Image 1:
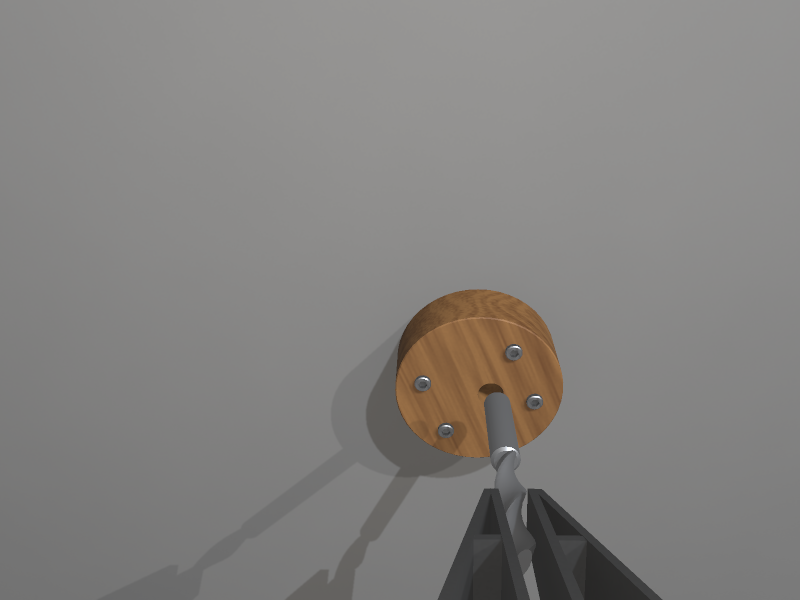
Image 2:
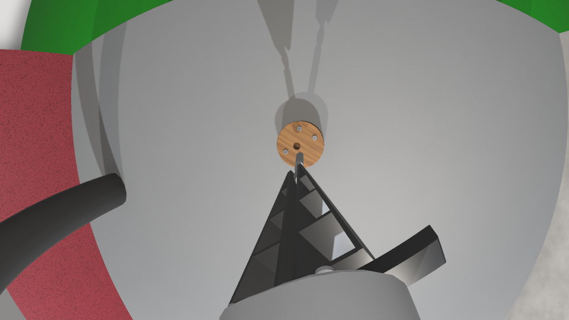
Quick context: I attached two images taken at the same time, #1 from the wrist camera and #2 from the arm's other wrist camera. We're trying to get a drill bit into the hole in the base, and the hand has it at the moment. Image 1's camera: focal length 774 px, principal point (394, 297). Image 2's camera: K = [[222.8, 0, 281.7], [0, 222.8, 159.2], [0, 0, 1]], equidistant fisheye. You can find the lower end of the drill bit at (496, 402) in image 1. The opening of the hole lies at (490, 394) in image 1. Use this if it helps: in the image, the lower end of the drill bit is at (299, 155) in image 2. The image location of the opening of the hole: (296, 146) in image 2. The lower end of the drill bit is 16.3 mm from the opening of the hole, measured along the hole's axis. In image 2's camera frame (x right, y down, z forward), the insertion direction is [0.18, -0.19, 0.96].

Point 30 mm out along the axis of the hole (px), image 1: (499, 461)
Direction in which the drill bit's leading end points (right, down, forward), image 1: [0.05, -0.33, 0.94]
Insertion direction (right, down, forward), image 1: [0.04, -0.45, 0.89]
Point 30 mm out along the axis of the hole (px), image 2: (292, 150)
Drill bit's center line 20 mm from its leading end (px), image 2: (299, 161)
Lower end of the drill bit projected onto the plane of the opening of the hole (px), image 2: (301, 152)
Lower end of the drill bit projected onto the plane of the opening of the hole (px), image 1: (492, 369)

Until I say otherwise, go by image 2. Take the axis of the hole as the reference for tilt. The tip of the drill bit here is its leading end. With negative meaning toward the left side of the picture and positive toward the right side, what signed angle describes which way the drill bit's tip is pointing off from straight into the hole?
-5.2°

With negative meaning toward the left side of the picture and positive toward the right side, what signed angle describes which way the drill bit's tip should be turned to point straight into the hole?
+5.2°

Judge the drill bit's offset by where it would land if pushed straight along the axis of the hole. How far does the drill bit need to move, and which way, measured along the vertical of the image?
6.6 mm toward the top

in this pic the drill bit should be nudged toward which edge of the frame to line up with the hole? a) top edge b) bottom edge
a

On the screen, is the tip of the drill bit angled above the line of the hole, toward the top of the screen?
Yes

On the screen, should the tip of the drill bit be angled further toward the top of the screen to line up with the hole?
No
